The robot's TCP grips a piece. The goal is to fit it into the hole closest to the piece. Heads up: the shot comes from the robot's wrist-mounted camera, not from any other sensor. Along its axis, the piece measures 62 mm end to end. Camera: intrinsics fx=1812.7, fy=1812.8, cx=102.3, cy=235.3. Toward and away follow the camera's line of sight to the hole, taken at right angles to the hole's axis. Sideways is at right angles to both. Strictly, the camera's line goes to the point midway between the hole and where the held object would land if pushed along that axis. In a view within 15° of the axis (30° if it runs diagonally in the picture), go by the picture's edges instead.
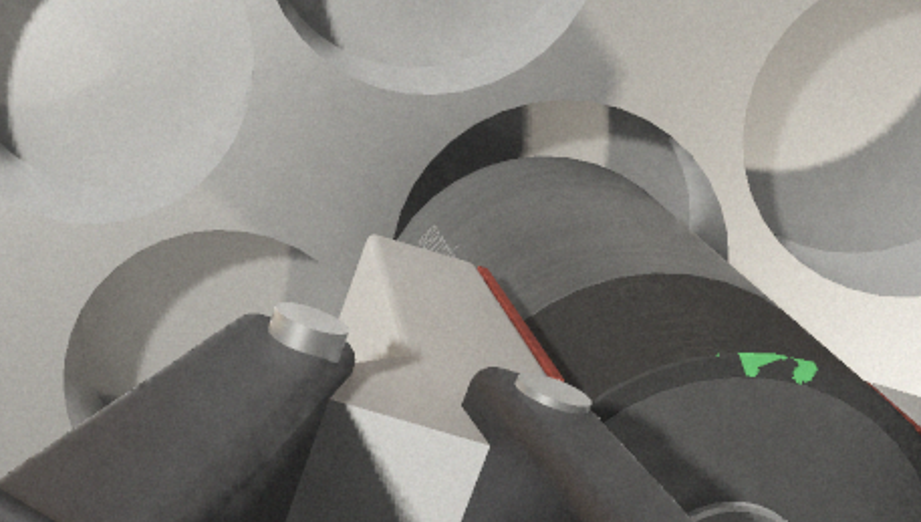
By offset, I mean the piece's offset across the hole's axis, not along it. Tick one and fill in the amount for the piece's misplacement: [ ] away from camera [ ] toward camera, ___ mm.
Away from camera, 0.8 mm
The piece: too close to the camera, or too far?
Too far
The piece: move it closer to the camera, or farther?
Closer
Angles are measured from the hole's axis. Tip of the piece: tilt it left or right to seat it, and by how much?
Right by 4°
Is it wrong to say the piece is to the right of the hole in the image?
Yes
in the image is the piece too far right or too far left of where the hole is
too far left
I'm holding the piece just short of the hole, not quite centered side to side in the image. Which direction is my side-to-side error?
Leftward.
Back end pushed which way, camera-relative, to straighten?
Toward the camera.
